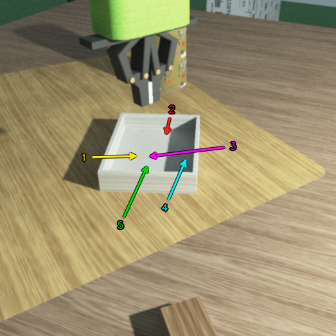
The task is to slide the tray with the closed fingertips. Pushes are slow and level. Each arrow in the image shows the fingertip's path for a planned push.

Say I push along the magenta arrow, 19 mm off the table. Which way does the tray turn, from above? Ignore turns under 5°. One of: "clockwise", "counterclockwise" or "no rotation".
clockwise
